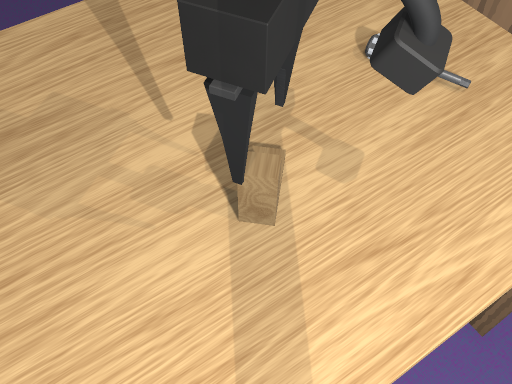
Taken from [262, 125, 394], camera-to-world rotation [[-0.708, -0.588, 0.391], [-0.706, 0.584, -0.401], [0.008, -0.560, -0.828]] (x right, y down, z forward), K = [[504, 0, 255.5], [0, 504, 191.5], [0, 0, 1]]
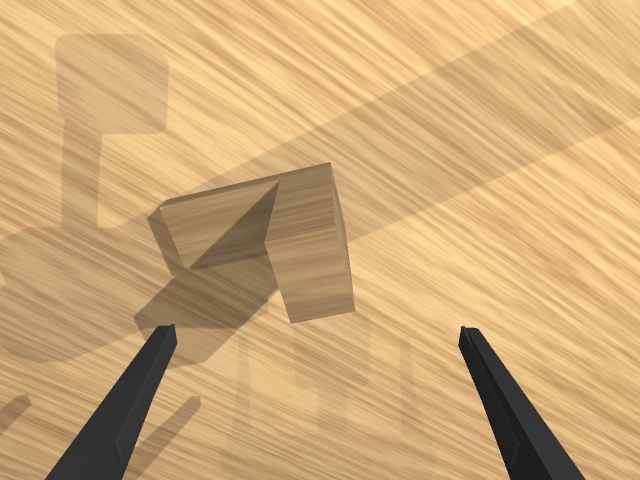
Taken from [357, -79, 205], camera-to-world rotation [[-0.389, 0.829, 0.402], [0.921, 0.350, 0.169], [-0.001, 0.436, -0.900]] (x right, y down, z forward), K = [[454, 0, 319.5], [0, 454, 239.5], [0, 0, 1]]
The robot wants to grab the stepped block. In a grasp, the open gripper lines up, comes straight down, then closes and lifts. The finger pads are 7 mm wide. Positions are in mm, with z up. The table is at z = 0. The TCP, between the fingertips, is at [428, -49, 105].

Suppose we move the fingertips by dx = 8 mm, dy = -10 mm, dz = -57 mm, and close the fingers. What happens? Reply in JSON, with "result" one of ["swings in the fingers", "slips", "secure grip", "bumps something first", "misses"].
{"result": "secure grip"}

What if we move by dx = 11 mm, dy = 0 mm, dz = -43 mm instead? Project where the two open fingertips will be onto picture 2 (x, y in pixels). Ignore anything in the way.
[201, 283] and [411, 285]

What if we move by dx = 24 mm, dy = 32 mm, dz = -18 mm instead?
[264, 381] and [490, 383]

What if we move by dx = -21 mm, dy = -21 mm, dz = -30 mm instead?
[157, 197] and [409, 199]

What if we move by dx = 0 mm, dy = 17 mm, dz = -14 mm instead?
[243, 322] and [495, 324]

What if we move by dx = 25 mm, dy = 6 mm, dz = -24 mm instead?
[192, 350] and [417, 352]

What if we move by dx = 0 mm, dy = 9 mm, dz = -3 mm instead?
[211, 337] and [486, 339]

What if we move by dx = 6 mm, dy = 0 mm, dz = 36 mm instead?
[118, 463] and [492, 465]

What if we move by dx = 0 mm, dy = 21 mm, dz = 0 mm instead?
[250, 357] and [525, 359]
